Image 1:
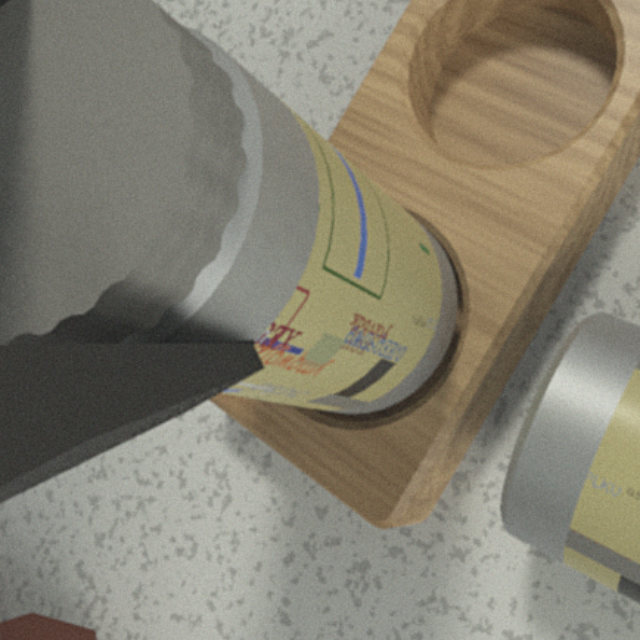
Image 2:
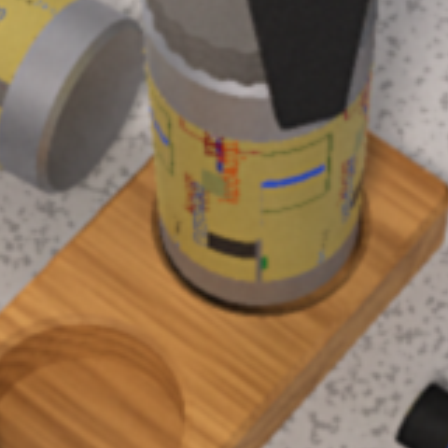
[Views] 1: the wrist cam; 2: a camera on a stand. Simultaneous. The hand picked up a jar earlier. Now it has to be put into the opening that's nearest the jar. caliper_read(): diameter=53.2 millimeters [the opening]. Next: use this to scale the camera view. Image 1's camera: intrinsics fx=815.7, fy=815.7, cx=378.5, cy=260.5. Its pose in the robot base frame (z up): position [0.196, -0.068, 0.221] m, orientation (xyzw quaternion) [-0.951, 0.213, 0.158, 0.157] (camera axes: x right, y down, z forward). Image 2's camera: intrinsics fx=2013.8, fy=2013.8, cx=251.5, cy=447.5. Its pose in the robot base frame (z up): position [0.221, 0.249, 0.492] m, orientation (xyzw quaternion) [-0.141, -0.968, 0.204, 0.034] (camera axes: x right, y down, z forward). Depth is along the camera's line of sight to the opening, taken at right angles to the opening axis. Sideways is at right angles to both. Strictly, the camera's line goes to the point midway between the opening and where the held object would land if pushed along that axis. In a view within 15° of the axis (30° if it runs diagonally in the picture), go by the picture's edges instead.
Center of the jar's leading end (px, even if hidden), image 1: (359, 308)
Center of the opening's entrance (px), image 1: (357, 312)
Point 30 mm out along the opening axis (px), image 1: (303, 287)
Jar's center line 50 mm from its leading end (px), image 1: (259, 261)
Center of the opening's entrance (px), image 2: (261, 219)
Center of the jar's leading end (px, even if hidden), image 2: (259, 220)
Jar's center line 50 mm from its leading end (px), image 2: (259, 113)
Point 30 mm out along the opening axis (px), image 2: (262, 157)
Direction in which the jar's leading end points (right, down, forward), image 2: [0.00, 0.40, 0.92]
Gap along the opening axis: 0.4 mm
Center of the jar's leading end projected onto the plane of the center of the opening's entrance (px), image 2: (259, 221)
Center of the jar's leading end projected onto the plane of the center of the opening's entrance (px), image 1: (359, 309)
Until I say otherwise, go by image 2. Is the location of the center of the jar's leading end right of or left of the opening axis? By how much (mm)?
Left, 0.5 mm
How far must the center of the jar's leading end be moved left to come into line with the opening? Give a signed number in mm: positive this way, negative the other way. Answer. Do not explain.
-0.5
